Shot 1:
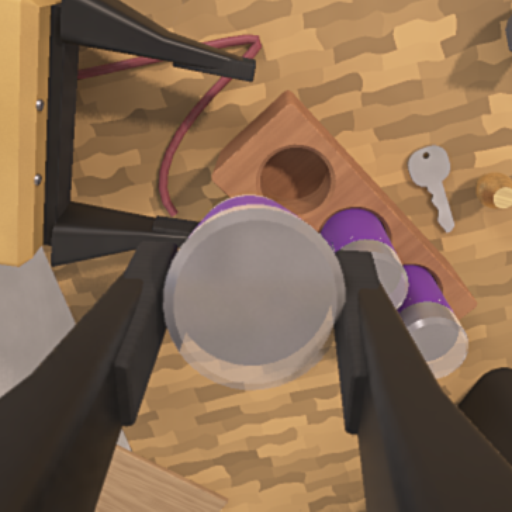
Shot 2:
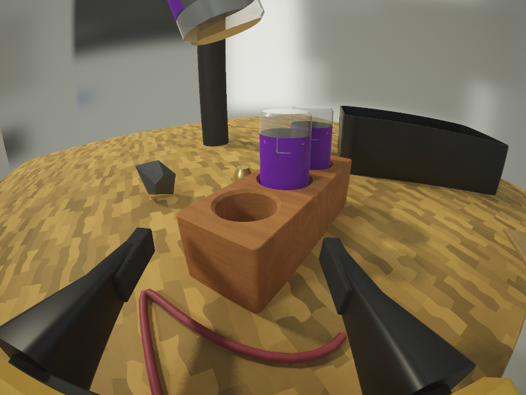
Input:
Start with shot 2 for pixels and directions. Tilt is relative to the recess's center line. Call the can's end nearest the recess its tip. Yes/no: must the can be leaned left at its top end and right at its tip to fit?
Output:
no

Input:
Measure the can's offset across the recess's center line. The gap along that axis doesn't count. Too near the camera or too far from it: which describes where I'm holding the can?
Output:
Too near the camera.

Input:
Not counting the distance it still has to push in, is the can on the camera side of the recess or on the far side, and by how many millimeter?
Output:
On the camera side, 19.7 mm.

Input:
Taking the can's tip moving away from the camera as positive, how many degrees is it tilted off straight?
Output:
-2°

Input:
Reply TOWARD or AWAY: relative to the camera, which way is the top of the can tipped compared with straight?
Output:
AWAY

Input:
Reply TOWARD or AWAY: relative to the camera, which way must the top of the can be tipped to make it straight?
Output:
TOWARD

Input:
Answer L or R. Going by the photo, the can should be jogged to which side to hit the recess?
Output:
R

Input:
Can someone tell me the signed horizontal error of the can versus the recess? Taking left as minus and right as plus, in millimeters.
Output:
-5.8 mm
